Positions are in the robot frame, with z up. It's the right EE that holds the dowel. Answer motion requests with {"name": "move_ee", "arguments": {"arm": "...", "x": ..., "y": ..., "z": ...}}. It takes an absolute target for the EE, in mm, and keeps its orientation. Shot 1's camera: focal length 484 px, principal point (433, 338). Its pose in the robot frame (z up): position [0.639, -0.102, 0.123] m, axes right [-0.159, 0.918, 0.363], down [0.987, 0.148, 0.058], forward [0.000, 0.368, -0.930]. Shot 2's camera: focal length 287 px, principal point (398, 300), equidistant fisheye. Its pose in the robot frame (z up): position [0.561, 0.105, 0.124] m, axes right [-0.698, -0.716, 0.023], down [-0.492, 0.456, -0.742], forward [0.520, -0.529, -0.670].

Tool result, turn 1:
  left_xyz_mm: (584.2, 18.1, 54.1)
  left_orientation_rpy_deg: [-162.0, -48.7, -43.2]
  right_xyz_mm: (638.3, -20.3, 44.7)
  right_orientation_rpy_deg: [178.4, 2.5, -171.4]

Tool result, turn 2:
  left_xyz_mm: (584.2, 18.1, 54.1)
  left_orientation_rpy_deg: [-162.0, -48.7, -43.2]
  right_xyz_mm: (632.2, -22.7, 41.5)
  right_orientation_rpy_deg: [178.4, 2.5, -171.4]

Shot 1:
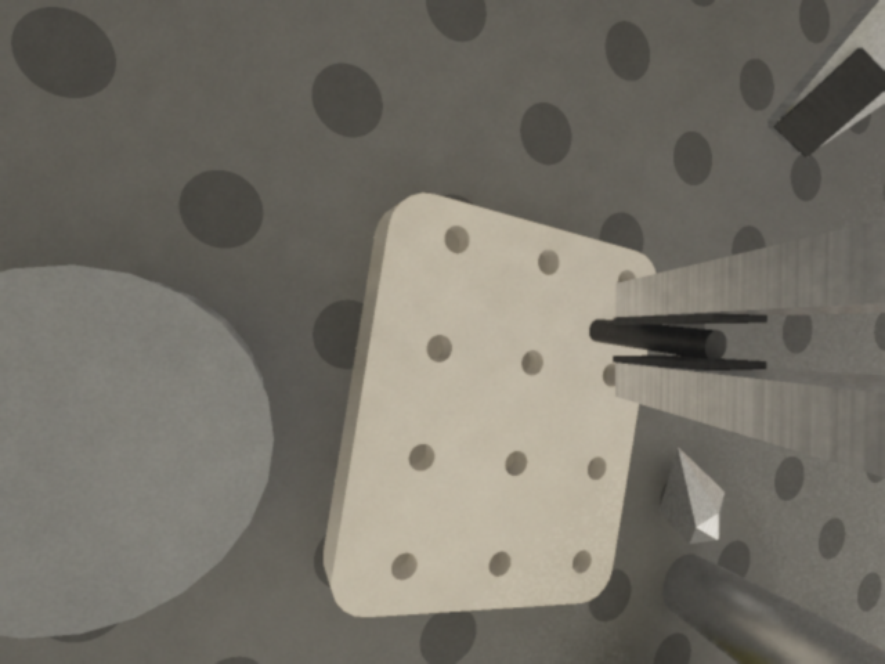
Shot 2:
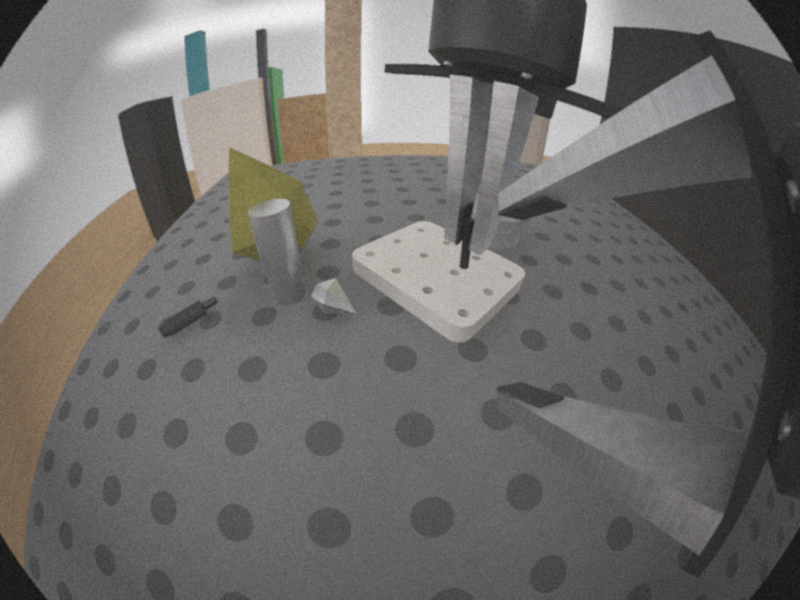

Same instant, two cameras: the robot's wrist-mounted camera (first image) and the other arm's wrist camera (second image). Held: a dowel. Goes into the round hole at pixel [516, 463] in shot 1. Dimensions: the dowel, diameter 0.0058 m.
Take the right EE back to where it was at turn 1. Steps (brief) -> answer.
Now at (632.2, -22.7, 41.5)
Move by (6.1, 2.4, 3.2)
x: 632.2 + 6.1 = 638.3
y: -22.7 + 2.4 = -20.3
z: 41.5 + 3.2 = 44.7
Answer: {"name": "move_ee", "arguments": {"arm": "right", "x": 638.3, "y": -20.3, "z": 44.7}}
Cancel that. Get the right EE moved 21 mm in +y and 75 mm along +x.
{"name": "move_ee", "arguments": {"arm": "right", "x": 707.2, "y": -1.7, "z": 41.5}}
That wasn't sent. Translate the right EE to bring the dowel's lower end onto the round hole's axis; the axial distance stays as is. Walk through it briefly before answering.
Now at (632.2, -22.7, 41.5)
Move by (37.8, -7.8, 0.0)
x: 632.2 + 37.8 = 670.0
y: -22.7 - 7.8 = -30.5
z: 41.5 + 0.0 = 41.5
Answer: {"name": "move_ee", "arguments": {"arm": "right", "x": 670.0, "y": -30.5, "z": 41.5}}
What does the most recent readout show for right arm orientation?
[178.4, 2.5, -171.4]
